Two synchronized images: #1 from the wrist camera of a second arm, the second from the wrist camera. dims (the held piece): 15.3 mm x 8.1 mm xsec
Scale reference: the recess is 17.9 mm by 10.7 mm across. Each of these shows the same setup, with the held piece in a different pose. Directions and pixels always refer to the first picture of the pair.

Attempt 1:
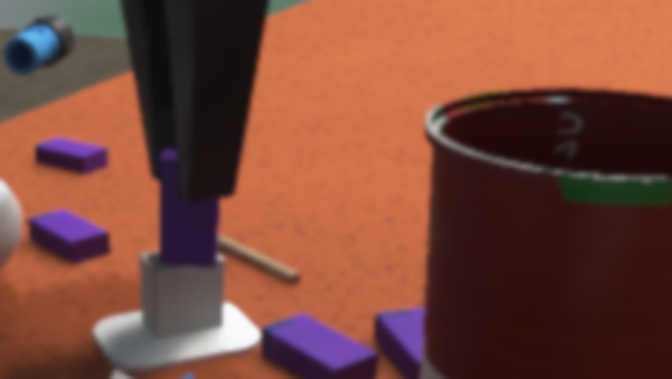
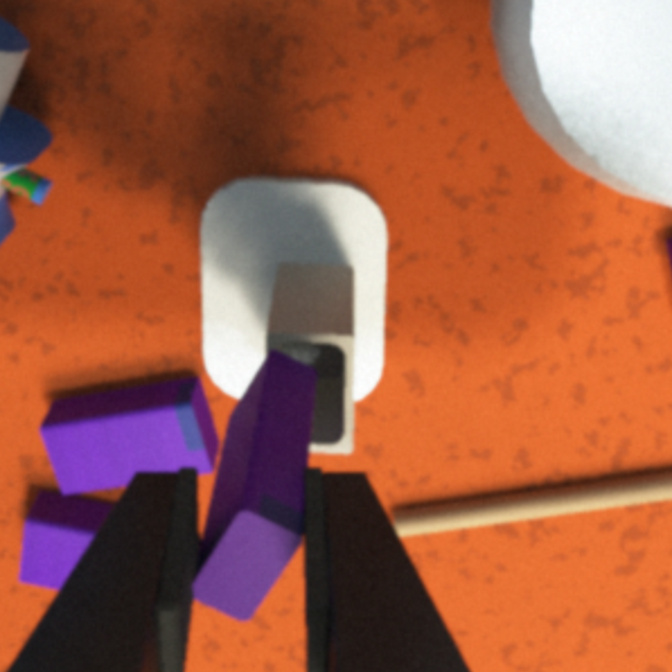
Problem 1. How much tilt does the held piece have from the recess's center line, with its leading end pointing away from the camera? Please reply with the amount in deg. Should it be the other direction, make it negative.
0

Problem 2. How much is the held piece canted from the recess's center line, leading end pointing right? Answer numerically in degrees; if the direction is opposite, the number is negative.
-2

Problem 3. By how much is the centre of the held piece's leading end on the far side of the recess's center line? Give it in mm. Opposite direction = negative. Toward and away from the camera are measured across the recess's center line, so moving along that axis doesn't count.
-5.3

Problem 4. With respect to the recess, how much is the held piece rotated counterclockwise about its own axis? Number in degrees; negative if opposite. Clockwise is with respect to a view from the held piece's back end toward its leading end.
-27

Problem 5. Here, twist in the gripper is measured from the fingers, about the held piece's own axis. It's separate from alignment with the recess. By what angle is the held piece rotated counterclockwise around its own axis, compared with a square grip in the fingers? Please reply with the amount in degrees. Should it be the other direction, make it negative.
-27

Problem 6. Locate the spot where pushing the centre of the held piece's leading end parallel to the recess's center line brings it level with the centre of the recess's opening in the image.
(188, 263)

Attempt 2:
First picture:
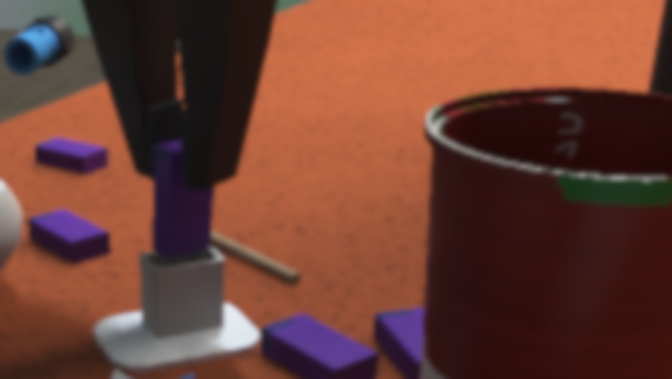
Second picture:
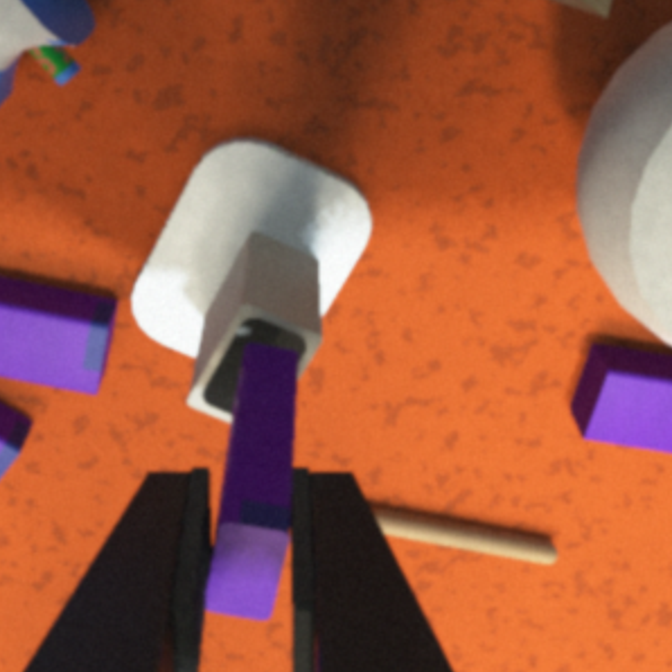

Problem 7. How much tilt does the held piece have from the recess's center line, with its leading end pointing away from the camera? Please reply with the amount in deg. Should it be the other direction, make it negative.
-1

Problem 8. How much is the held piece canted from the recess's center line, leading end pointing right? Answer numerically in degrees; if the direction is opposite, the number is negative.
-4

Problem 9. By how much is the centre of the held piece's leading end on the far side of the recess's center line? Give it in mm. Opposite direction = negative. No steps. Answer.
2.3

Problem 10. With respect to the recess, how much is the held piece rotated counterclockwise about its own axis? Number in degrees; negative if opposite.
17

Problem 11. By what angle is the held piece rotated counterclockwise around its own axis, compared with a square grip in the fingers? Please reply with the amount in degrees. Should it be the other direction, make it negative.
-10

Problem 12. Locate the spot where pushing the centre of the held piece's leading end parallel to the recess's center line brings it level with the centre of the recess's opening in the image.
(181, 253)

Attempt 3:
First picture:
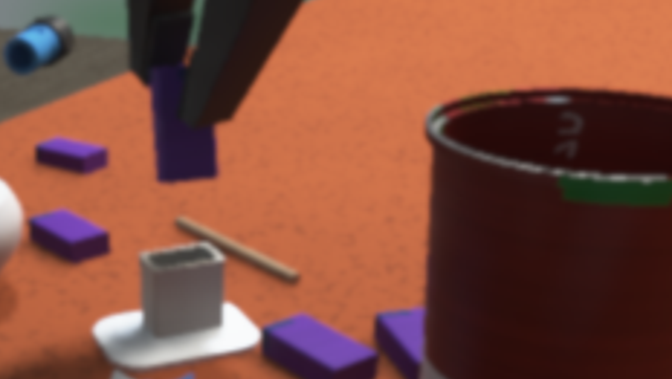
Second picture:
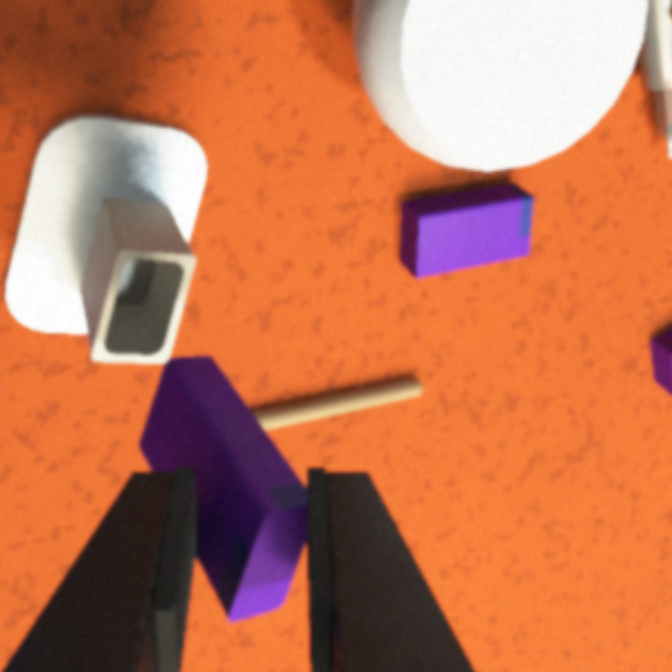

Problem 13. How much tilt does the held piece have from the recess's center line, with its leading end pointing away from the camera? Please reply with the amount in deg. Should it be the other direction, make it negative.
-11

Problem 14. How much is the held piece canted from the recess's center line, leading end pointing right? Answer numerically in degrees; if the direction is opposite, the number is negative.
3

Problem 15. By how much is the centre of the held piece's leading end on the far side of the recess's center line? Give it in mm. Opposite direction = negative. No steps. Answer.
2.3

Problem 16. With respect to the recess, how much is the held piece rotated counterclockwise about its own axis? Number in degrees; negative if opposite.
-2

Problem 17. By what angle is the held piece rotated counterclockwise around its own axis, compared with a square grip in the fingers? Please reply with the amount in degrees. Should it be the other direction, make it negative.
-21

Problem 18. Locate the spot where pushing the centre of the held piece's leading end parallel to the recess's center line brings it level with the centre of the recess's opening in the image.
(188, 253)
